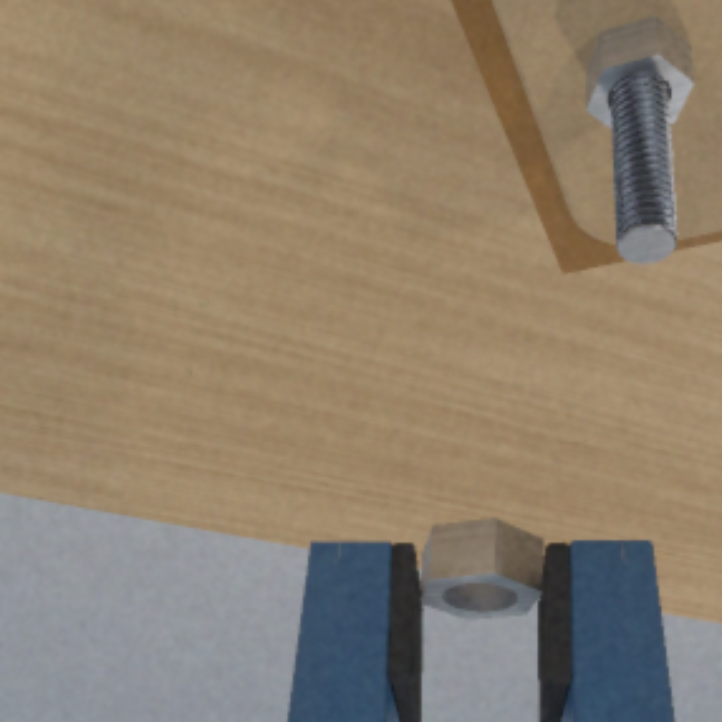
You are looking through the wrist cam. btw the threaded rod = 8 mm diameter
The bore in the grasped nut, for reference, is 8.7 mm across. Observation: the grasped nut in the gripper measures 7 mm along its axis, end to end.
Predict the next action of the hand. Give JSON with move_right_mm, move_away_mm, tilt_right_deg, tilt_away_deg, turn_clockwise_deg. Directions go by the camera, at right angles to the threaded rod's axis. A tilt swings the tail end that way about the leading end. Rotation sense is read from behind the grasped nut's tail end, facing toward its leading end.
{"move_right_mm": 21.0, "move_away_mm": 6.0, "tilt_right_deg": 2, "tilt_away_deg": 1, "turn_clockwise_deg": 0}
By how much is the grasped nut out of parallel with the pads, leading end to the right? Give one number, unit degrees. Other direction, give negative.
+2
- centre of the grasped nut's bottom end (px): (481, 543)
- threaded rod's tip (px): (646, 246)
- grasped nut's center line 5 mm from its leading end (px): (480, 583)
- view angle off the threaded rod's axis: 53 deg
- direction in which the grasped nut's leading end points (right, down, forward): [0.05, -0.94, 0.33]
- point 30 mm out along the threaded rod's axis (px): (657, 451)
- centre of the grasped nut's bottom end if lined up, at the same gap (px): (662, 557)
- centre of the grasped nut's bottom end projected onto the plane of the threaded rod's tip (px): (482, 227)
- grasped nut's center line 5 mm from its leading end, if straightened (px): (481, 583)
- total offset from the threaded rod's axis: 21.8 mm
